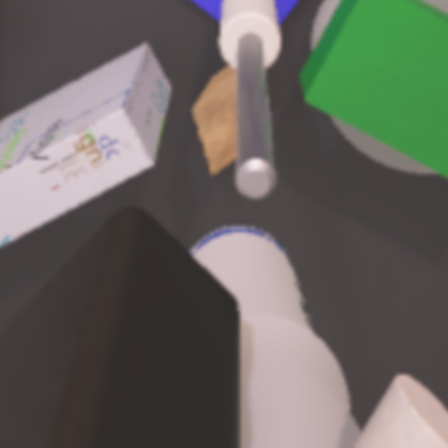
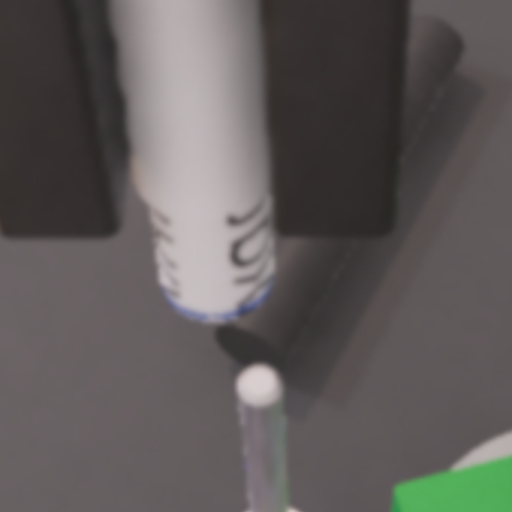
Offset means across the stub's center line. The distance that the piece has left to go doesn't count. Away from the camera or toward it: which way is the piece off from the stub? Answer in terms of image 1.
toward

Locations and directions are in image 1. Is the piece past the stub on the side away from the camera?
No

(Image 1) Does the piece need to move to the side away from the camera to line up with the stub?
Yes

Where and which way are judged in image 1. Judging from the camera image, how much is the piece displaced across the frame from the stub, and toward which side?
2.4 mm toward the left

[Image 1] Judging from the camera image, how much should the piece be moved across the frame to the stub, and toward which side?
2.4 mm toward the right

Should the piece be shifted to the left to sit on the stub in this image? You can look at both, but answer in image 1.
No

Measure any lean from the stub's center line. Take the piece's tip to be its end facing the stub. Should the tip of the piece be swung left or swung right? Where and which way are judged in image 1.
It should be swung right.

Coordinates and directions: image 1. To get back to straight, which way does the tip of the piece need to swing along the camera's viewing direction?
Toward the camera

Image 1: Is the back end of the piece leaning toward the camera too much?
Yes
